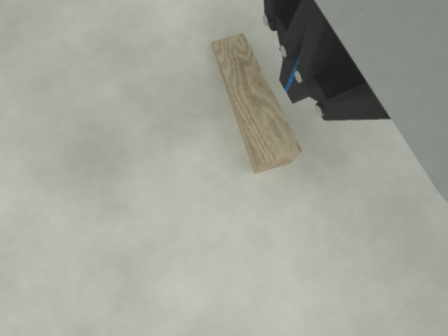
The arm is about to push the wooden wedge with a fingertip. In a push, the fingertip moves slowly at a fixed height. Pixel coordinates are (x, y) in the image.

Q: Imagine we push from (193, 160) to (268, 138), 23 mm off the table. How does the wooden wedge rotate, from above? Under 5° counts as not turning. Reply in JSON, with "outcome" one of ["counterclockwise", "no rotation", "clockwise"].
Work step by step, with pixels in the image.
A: In the image, it goes mostly right.
The center of mass is at (256, 112). Projected to the push's height, it's at (258, 104).
The push's line passes below the center of mass.
Pushing right, below the center of mass, turns it counterclockwise.
Answer: {"outcome": "counterclockwise"}
